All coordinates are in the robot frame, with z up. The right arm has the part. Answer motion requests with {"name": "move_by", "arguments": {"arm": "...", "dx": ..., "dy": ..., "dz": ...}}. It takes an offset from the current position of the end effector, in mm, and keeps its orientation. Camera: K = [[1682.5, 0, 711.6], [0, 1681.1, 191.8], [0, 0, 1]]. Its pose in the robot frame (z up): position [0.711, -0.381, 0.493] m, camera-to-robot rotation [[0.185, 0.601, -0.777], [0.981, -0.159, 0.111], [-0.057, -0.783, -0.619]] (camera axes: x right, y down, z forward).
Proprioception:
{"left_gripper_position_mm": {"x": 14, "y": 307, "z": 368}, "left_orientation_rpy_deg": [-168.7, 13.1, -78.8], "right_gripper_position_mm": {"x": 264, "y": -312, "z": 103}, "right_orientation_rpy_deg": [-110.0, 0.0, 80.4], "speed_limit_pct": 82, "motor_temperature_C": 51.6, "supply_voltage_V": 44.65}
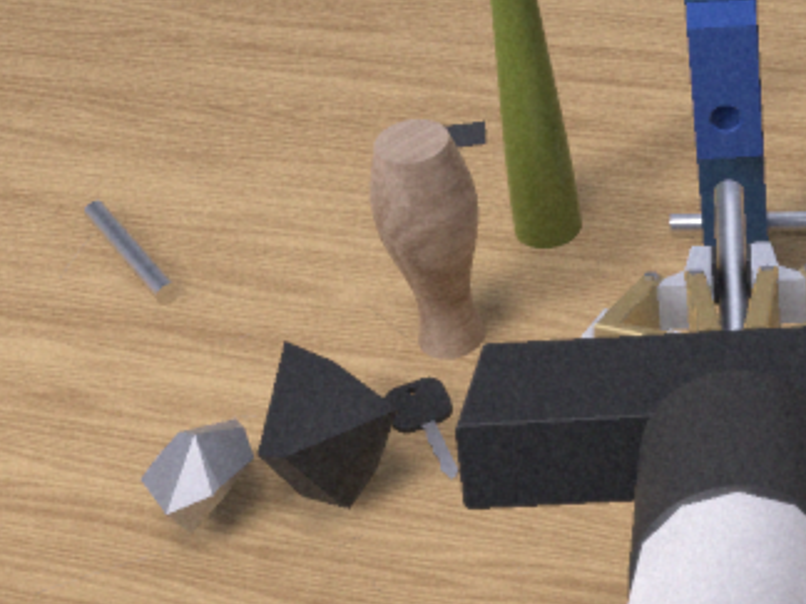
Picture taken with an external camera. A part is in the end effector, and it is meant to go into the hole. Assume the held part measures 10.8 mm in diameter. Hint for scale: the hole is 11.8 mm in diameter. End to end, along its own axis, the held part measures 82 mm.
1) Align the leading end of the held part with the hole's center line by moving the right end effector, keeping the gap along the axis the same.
{"name": "move_by", "arguments": {"arm": "right", "dx": 0, "dy": 0, "dz": 5}}

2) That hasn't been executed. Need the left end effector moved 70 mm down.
{"name": "move_by", "arguments": {"arm": "left", "dx": 0, "dy": 0, "dz": -70}}
